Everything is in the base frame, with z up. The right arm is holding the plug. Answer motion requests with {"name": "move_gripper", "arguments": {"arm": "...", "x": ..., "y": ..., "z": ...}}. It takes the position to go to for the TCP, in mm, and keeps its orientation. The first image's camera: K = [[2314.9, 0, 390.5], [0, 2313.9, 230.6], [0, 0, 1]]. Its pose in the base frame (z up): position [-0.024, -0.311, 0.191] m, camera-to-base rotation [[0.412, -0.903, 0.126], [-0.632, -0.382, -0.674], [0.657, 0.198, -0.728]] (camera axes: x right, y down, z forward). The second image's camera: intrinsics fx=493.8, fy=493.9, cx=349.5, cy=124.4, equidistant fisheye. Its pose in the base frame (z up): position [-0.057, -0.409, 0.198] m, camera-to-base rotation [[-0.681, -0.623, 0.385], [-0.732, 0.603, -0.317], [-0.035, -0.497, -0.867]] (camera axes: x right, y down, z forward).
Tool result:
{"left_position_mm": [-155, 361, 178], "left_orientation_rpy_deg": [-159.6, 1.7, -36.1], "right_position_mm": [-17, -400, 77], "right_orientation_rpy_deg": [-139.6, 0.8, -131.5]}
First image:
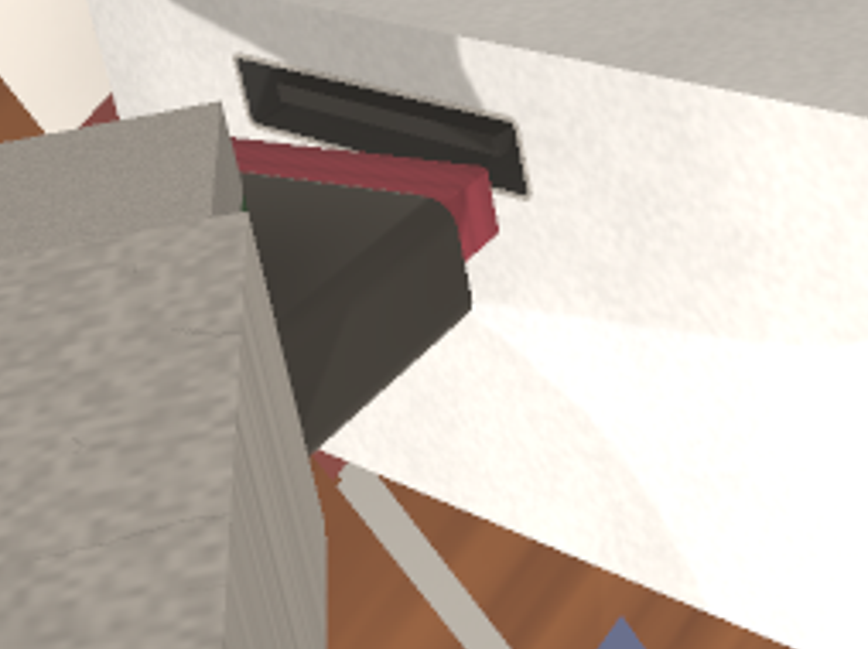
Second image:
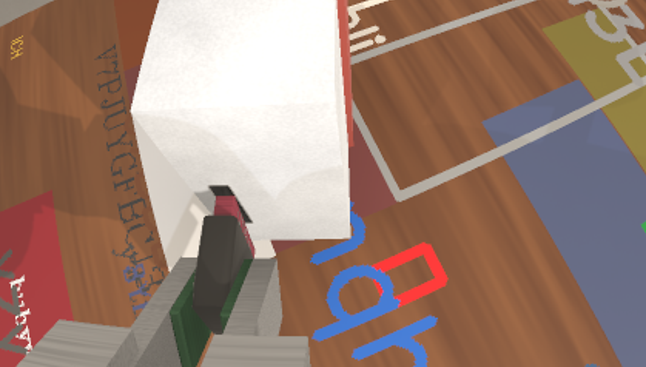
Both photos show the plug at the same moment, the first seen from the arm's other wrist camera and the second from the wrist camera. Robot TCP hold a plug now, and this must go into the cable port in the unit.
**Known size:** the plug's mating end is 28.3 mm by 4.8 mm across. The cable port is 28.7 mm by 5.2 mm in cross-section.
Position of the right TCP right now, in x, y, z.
[-17, -400, 77]
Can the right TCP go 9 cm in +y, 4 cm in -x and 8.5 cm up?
{"name": "move_gripper", "arguments": {"arm": "right", "x": -57, "y": -310, "z": 162}}
